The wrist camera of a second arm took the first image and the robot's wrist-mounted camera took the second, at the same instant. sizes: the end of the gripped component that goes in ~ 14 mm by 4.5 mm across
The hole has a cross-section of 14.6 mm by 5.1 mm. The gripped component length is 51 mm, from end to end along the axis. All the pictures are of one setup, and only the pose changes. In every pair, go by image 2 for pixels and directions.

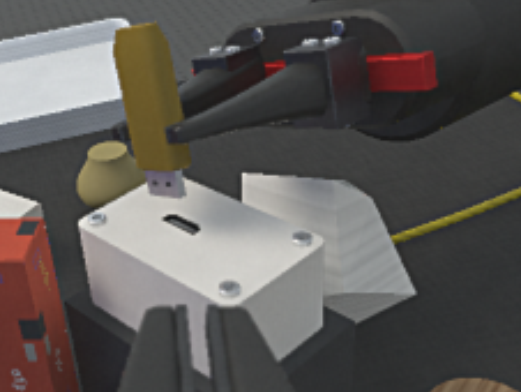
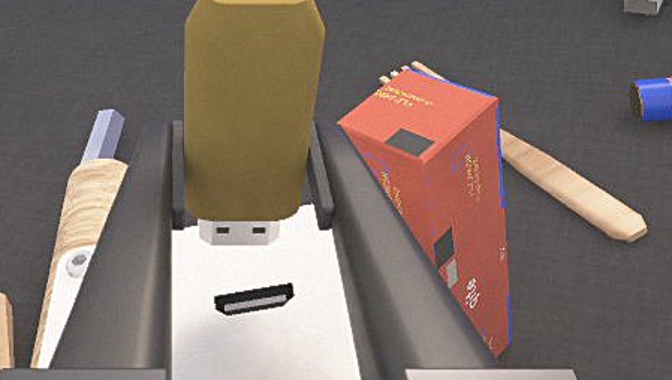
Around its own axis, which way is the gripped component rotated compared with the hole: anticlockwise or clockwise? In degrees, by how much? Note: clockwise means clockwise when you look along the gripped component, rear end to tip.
0°
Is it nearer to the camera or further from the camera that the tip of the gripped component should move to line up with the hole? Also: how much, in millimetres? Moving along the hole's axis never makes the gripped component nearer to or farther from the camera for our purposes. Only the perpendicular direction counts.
nearer, 3.6 mm
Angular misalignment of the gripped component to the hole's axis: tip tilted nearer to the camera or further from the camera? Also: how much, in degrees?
further, 8°

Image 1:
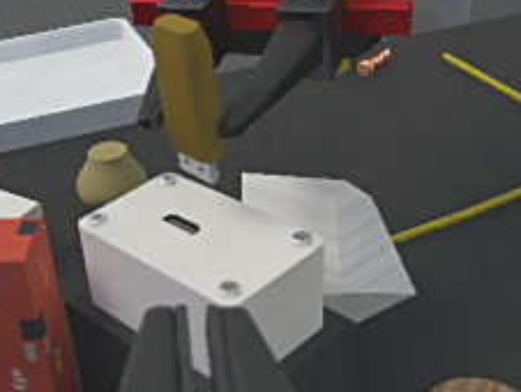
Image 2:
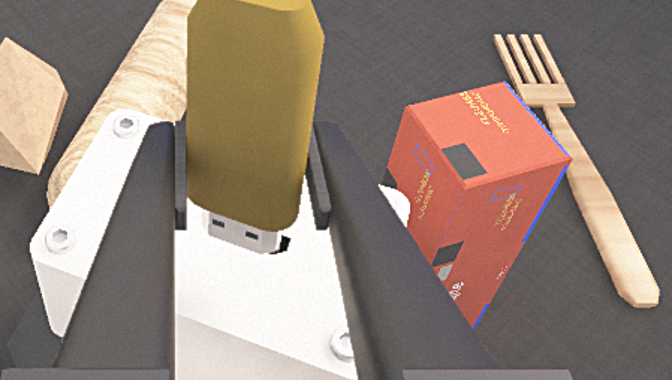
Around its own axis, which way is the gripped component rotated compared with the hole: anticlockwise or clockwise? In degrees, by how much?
clockwise, 3°
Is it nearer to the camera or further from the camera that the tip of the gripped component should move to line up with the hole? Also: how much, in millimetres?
further, 9.2 mm
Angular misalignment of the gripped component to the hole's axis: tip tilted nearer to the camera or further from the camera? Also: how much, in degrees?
nearer, 8°

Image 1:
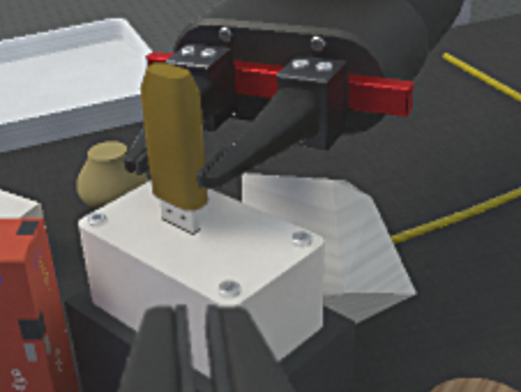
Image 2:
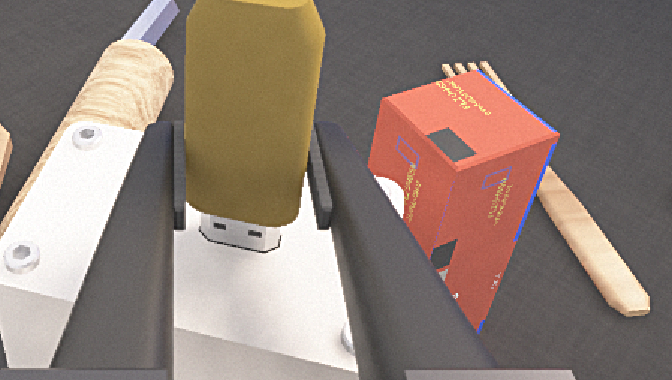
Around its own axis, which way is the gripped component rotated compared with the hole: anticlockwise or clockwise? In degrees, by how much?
0°
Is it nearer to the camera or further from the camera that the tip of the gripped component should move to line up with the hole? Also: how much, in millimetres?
further, 0.2 mm
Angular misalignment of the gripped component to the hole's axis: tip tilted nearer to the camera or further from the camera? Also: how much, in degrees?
0°

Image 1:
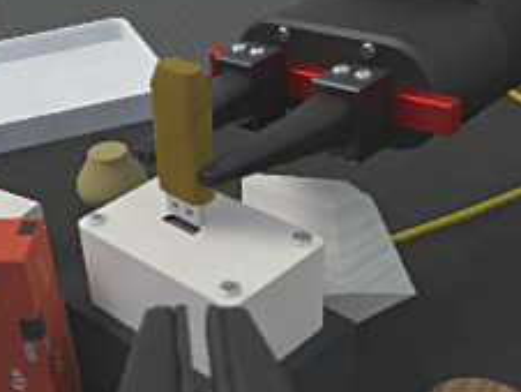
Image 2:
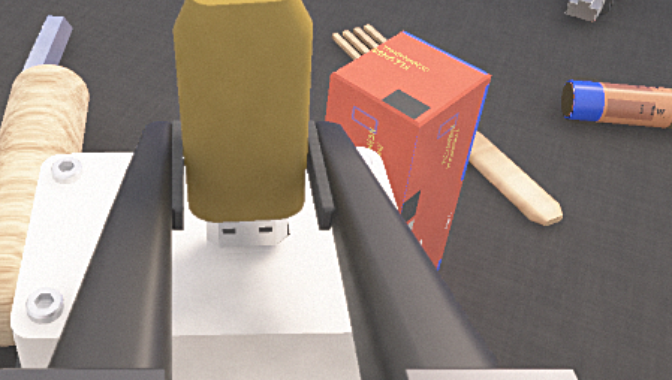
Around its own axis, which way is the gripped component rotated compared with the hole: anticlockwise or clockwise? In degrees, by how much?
0°
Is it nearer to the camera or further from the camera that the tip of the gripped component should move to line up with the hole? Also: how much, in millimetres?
further, 2.3 mm
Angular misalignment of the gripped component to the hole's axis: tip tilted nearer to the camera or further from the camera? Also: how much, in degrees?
0°

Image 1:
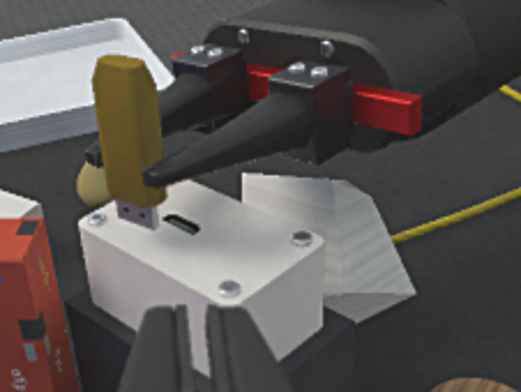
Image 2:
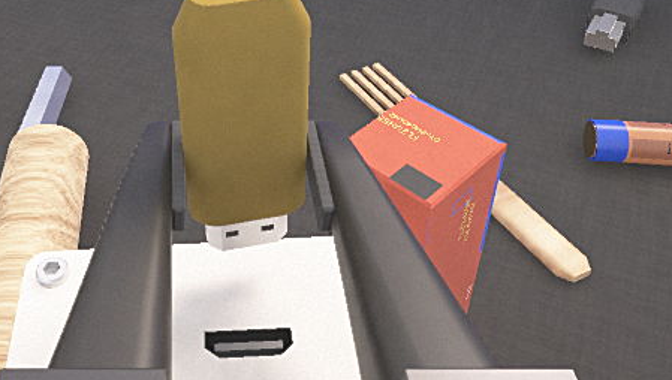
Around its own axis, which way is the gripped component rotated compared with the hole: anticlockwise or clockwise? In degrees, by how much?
anticlockwise, 8°
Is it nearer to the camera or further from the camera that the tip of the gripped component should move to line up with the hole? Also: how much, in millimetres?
nearer, 15.2 mm
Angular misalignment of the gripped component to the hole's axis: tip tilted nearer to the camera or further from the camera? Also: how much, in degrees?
0°
